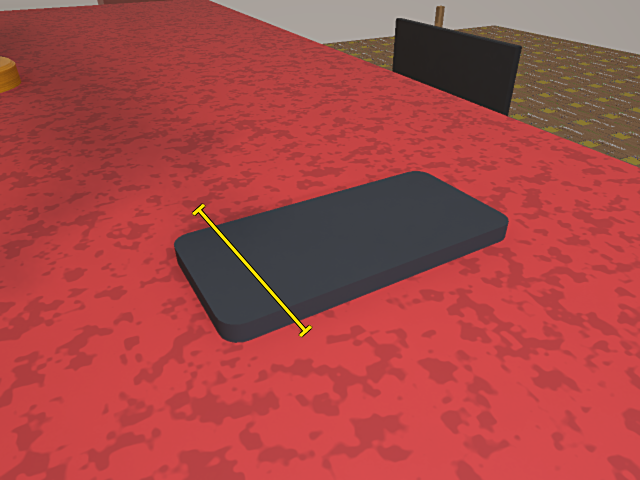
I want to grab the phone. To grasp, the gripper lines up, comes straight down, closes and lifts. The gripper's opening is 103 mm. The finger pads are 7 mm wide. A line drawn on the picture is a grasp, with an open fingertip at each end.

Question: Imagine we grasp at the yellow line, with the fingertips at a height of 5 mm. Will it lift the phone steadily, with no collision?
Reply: Yes

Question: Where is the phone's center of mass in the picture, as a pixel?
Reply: (346, 237)
